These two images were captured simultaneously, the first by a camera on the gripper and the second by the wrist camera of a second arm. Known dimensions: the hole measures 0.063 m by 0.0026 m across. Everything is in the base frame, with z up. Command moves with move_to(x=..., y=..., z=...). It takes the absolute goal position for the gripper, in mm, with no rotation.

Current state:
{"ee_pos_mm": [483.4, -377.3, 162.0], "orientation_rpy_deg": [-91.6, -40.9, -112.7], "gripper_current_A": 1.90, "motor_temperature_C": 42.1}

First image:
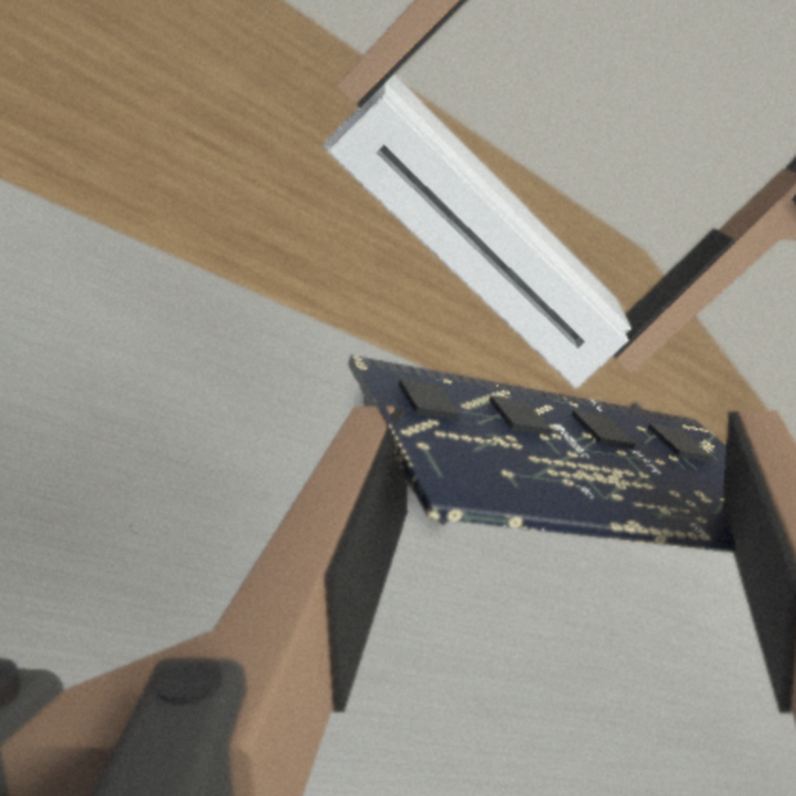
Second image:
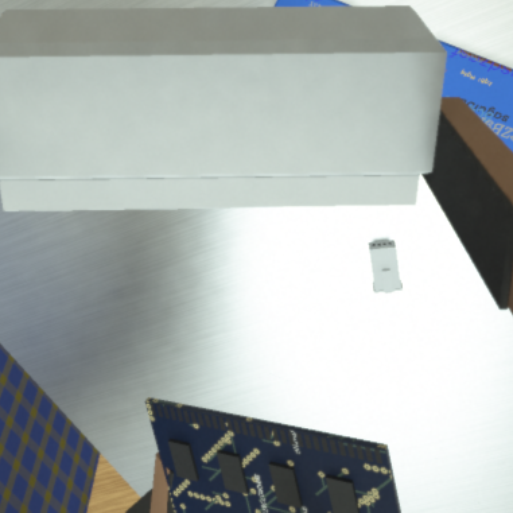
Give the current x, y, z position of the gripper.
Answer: [483.4, -377.3, 162.0]
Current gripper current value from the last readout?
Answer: 1.90 A
